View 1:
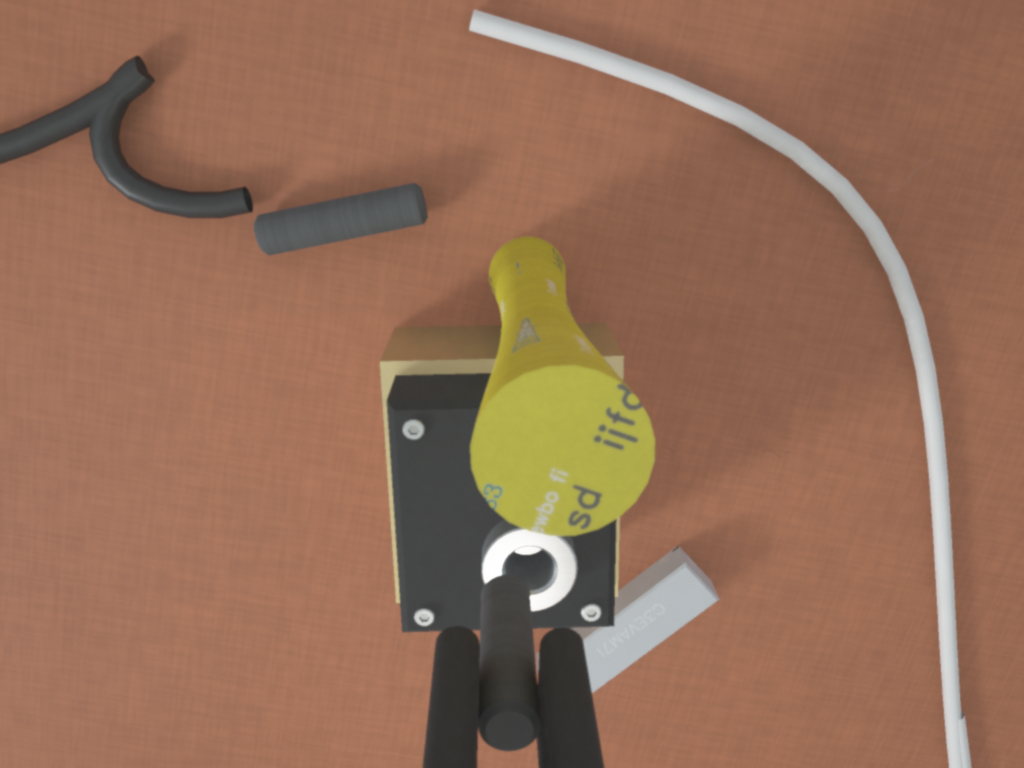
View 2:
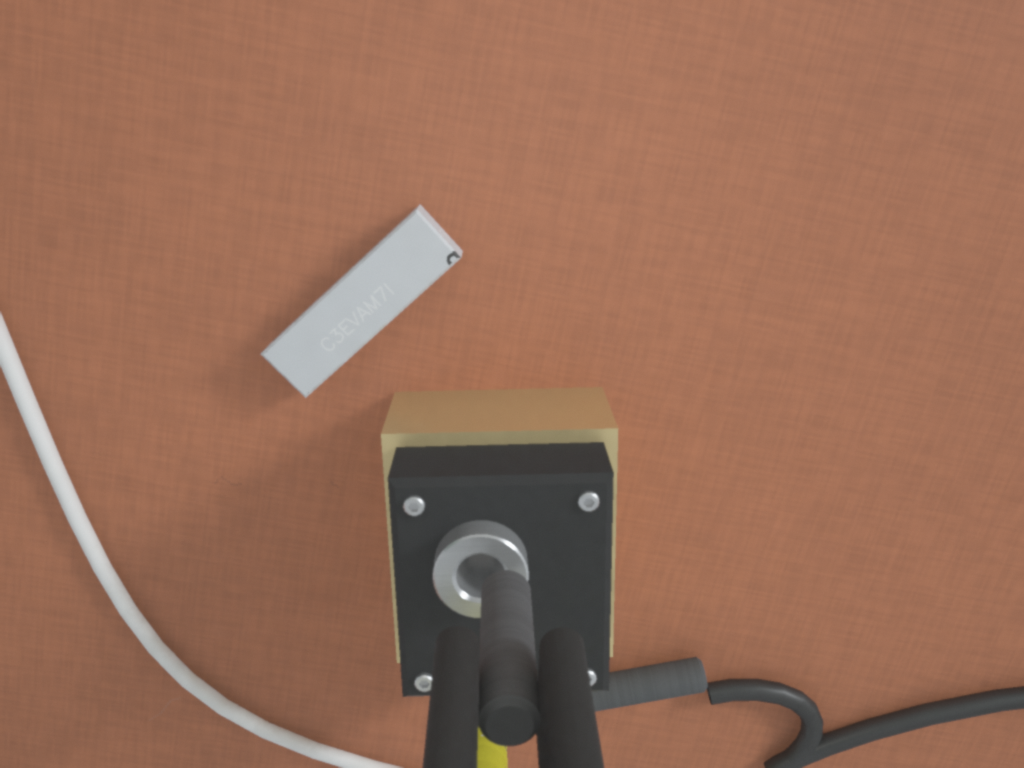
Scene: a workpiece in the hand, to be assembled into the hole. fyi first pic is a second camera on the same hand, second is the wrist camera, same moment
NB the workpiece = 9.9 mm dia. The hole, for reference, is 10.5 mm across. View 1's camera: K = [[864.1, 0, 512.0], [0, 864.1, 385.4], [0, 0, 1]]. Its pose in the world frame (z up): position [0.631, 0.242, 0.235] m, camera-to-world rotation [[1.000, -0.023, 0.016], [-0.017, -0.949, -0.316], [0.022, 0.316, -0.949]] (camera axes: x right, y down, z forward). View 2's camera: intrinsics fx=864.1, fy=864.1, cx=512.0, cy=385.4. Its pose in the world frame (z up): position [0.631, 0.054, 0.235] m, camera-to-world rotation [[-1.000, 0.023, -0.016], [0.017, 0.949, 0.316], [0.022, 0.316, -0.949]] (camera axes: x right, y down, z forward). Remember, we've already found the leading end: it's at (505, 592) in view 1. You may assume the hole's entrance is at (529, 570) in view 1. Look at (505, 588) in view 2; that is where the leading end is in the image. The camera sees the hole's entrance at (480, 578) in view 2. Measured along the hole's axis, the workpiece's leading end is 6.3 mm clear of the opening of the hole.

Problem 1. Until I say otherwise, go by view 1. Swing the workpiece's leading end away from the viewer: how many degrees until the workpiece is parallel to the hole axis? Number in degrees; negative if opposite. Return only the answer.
0
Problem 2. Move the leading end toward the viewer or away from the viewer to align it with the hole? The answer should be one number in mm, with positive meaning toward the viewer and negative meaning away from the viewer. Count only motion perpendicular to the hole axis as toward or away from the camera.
1.0
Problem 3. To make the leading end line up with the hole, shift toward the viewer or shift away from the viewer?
toward
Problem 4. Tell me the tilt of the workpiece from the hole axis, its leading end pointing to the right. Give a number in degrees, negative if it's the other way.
0
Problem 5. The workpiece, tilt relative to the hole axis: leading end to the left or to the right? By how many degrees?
0 degrees
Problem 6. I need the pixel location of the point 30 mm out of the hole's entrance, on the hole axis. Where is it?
(536, 659)
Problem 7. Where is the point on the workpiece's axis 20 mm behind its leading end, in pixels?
(507, 653)
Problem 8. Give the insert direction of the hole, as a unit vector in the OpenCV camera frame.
[-0.02, -0.32, 0.95]
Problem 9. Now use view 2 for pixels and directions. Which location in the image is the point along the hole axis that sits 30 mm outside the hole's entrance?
(478, 667)
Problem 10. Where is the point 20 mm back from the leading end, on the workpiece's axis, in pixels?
(507, 648)
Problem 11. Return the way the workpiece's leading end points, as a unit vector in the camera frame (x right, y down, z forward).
[-0.02, -0.32, 0.95]
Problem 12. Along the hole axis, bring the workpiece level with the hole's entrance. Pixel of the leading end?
(505, 572)
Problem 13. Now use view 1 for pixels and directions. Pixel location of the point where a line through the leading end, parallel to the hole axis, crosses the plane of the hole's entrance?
(505, 576)
